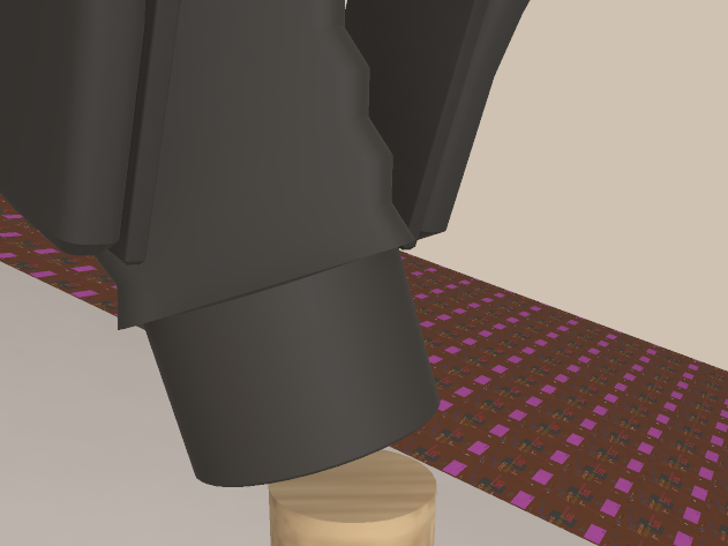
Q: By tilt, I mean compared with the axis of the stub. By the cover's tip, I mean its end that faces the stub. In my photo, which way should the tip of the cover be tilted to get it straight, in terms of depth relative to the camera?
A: Away from the camera
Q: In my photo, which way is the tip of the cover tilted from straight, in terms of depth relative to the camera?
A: Toward the camera
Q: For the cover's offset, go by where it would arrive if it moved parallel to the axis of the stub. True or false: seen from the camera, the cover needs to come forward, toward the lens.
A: True
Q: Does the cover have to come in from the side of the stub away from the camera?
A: Yes
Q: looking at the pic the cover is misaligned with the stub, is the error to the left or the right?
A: to the left
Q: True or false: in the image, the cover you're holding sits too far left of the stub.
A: True
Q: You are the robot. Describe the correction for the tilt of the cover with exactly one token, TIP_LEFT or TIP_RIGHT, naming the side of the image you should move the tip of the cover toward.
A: TIP_LEFT
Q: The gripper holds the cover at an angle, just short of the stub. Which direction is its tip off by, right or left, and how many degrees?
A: Right, 16 degrees
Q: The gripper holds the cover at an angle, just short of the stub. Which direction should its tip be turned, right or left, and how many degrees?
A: Left, 16 degrees
